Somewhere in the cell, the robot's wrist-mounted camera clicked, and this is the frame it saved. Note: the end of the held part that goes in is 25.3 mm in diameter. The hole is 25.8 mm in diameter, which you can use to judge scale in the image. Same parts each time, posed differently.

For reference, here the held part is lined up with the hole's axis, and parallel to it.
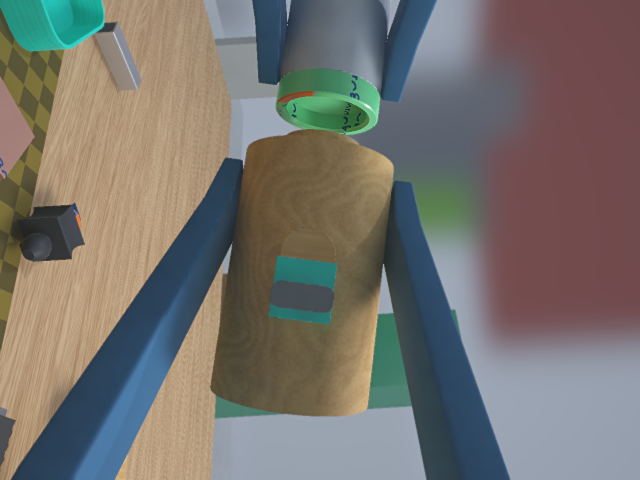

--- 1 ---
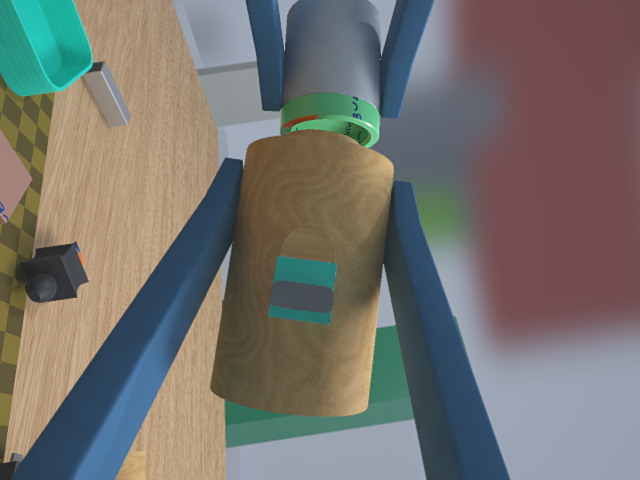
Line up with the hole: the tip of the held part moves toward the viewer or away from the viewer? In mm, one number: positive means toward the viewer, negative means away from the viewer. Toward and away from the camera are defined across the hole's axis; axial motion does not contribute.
-6
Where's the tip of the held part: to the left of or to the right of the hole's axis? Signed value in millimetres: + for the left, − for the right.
2
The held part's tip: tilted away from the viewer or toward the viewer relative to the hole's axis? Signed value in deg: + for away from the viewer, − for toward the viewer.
-2.3

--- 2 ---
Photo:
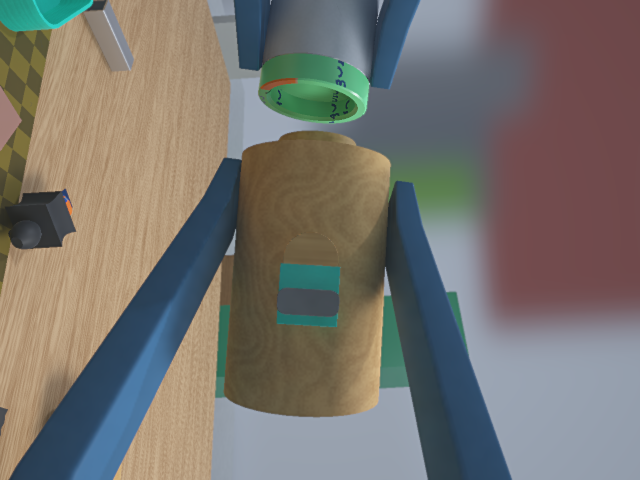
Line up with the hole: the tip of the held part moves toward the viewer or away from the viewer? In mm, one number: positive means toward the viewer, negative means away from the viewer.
7
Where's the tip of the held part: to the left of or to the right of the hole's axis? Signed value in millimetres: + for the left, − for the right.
-3
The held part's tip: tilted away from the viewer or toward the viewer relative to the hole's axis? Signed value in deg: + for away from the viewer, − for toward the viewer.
-0.2

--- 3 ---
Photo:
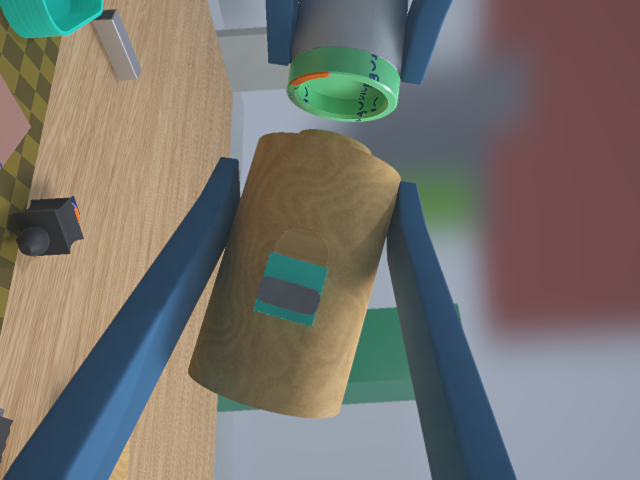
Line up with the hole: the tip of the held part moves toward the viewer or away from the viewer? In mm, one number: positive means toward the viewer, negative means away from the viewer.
11
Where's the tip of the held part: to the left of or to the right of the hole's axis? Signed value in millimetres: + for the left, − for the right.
0
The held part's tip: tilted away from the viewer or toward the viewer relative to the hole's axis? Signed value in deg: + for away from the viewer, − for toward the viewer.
-0.2

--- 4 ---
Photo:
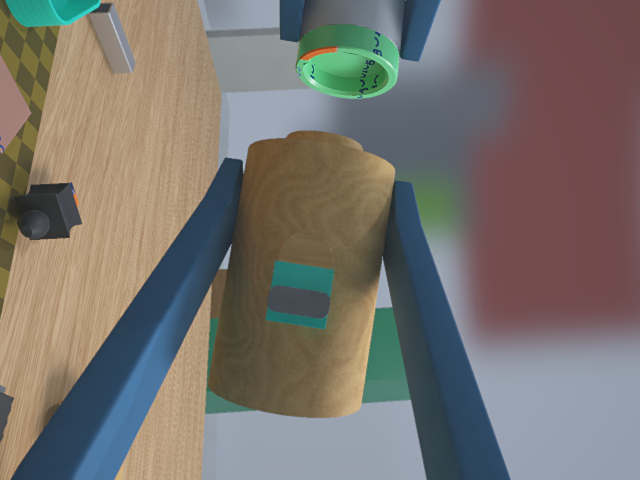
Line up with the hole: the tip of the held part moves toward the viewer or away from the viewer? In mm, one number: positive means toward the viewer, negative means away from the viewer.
0
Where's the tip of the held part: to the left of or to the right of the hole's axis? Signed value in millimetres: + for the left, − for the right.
4
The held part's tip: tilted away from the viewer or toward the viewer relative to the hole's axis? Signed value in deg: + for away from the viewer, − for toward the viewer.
-3.0

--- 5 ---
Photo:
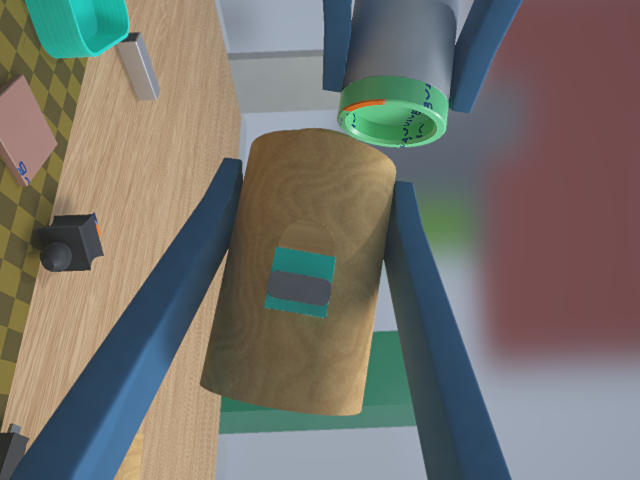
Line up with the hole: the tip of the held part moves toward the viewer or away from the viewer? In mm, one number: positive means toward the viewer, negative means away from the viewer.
7
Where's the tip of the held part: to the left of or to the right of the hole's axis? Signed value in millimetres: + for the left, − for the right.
19
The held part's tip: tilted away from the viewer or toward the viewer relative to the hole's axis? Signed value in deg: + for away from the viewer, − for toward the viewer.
2.1

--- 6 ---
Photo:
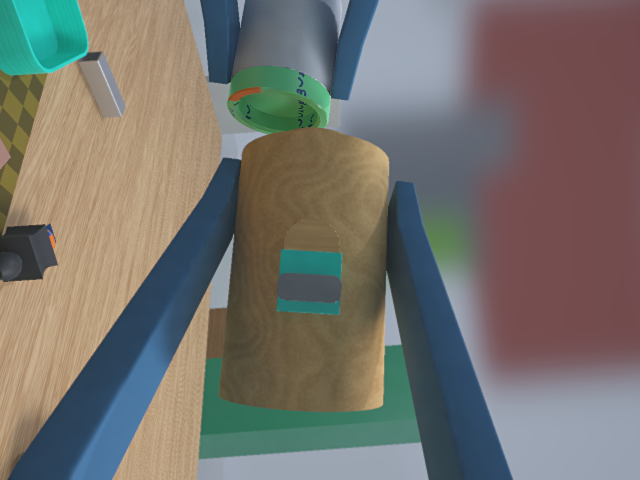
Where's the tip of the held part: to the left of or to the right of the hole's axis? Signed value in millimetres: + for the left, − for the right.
-14

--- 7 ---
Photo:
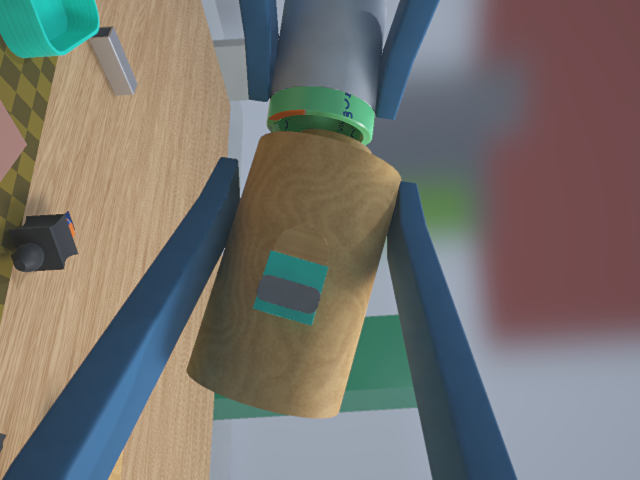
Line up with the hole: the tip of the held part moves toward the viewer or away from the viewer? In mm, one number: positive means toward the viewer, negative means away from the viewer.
4
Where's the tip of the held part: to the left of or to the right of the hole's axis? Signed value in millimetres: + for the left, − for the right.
-5
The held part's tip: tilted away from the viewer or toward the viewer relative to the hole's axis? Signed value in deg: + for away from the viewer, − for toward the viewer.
-0.4
